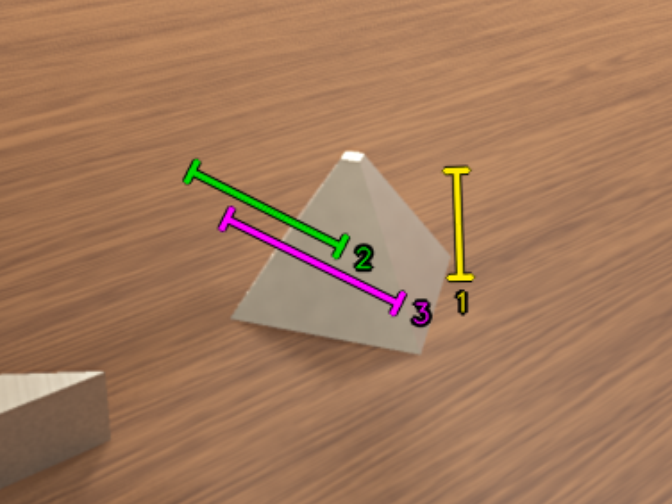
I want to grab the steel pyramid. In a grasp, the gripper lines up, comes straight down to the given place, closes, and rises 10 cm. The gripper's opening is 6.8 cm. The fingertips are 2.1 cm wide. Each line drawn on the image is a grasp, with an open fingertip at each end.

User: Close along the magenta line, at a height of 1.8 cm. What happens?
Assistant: It slips out of the fingers as they lift.
